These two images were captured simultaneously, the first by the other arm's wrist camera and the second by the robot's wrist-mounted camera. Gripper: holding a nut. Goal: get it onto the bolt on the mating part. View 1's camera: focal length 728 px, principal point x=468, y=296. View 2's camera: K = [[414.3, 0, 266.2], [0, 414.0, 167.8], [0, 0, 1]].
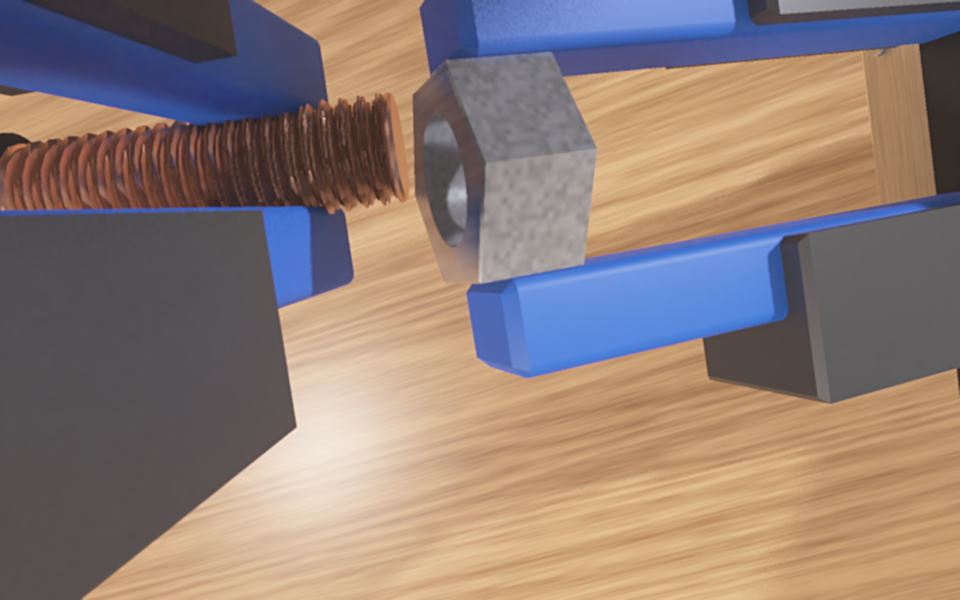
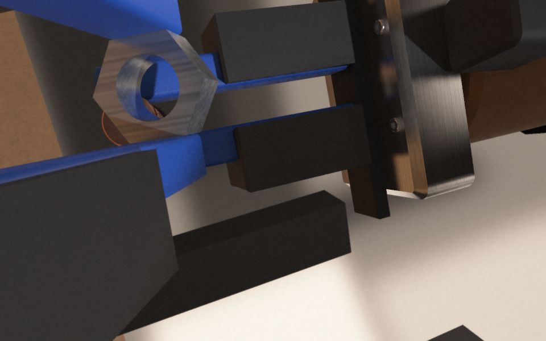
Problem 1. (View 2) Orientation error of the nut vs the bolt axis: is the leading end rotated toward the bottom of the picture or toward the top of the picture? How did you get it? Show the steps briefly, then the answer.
Leading end at x=168, y=90
10 mm back along its center line: x=153, y=88
If it were straight, that would be at x=166, y=85
The difference has a component of 3.2 px toward the bottom of the picture
At about 3.98 px/mm, that's 3.2 / 3.98 = 0.8 mm
Its back end leans asin(0.8 / 10) = 5° that way, so its leading end points toward the top of the picture
Answer: Up
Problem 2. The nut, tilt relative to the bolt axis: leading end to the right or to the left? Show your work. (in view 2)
Leading end at x=168, y=90
10 mm back along its center line: x=153, y=88
If it were straight, that would be at x=166, y=85
The difference has a component of 13.5 px to the left
At about 4.05 px/mm, that's 13.5 / 4.05 = 3.3 mm
Its back end leans asin(3.3 / 10) = 19° that way, so its leading end points to the right
Answer: Right
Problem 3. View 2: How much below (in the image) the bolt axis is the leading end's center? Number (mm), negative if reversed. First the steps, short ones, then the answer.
Leading end at x=168, y=90, bolt at x=129, y=121
Gap along the axis ≈ 5.9 mm
Pushed straight on, it lands at x=169, y=92
Its miss has a component of 29.7 px toward the top of the picture
Scale that way ≈ 3.47 px/mm
Offset = 29.7 / 3.47 = 8.6 mm
Answer: -8.6
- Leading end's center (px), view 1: x=443, y=181
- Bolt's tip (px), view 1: x=400, y=147
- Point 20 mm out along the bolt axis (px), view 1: x=541, y=127
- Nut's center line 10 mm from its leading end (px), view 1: x=517, y=171
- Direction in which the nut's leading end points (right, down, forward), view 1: [-0.93, 0.18, -0.31]
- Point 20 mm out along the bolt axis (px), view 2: x=118, y=117
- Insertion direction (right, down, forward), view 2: [-0.19, -0.07, 0.98]
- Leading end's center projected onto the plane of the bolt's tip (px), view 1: x=396, y=188
